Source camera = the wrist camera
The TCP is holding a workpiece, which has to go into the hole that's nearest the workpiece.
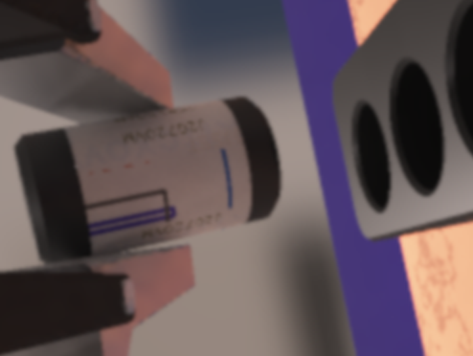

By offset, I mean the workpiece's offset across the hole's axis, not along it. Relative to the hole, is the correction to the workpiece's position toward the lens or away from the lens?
Toward the lens
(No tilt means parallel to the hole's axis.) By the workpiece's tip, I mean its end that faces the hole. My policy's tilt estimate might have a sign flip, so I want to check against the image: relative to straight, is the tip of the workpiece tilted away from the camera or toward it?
The tip is tilted away from the camera.
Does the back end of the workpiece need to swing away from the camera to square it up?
Yes
